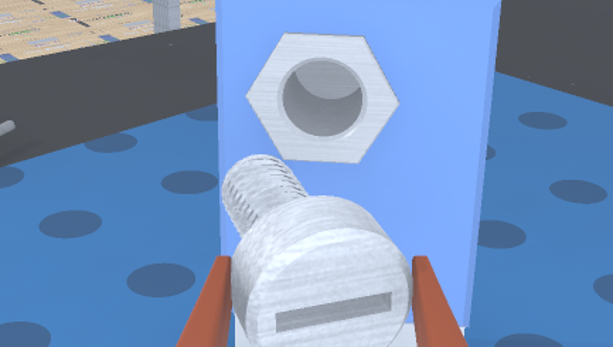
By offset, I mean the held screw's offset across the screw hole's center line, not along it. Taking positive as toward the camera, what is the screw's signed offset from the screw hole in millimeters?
-17.4 mm

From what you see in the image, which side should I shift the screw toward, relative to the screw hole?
The right

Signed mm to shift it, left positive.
-8.2 mm

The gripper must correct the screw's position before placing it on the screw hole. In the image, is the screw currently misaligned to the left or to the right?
To the left

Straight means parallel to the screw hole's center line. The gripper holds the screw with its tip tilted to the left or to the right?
The tip is tilted to the left.

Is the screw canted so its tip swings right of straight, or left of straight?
Left

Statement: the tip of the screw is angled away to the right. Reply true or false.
false
